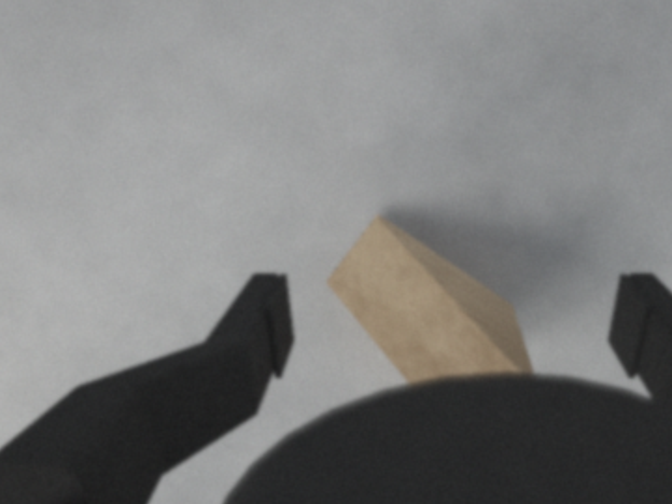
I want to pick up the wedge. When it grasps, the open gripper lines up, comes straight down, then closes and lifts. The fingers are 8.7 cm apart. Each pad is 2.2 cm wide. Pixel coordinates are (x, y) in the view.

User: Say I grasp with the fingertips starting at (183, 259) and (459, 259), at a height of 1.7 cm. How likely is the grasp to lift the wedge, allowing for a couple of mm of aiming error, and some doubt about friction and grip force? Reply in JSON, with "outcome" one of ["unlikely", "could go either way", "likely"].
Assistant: {"outcome": "unlikely"}
